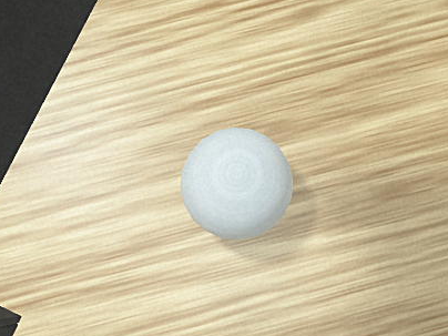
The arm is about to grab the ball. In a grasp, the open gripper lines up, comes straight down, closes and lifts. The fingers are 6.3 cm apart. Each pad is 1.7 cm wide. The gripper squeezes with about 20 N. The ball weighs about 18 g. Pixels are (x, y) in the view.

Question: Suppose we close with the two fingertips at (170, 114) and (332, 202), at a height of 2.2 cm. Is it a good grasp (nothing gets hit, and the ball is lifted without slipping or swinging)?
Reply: Yes
